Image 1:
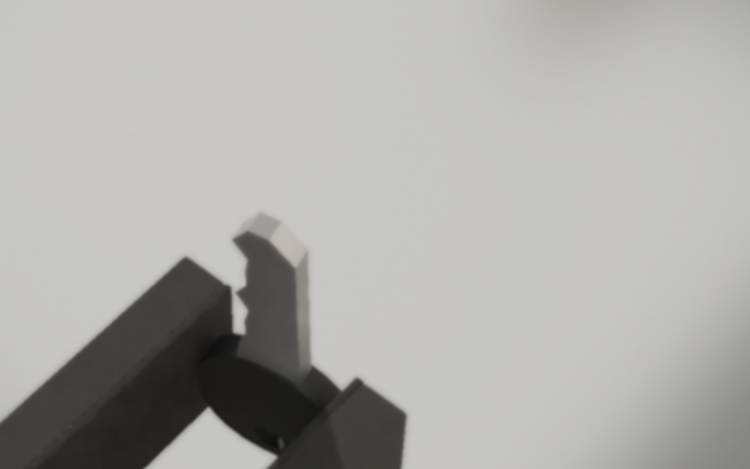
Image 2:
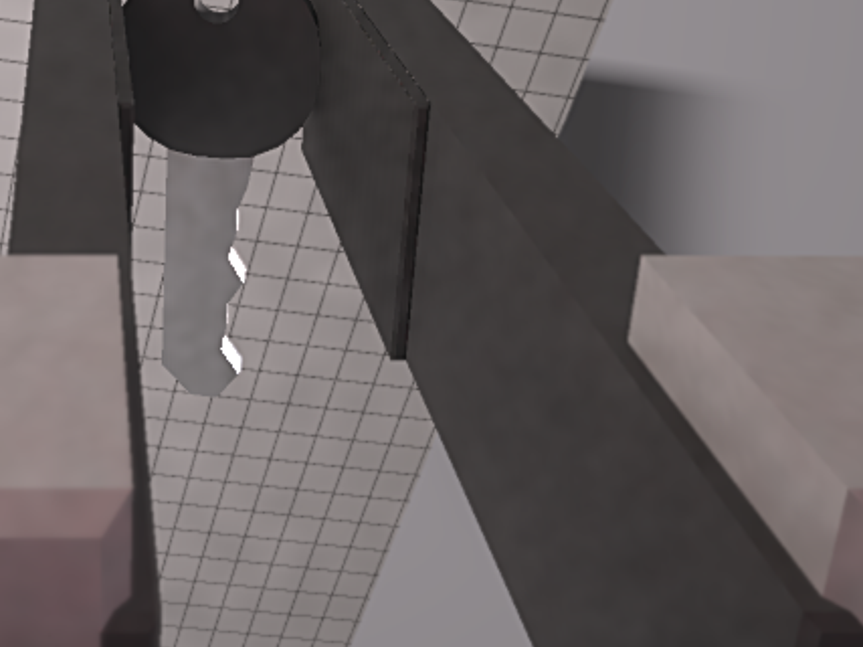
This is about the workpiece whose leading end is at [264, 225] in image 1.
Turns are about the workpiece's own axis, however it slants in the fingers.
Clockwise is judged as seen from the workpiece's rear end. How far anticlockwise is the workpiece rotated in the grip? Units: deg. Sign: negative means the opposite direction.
-11.6
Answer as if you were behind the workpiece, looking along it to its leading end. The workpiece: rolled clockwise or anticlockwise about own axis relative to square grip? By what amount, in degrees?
Clockwise, 11.6°
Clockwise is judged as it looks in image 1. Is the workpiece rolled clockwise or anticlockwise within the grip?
Anticlockwise
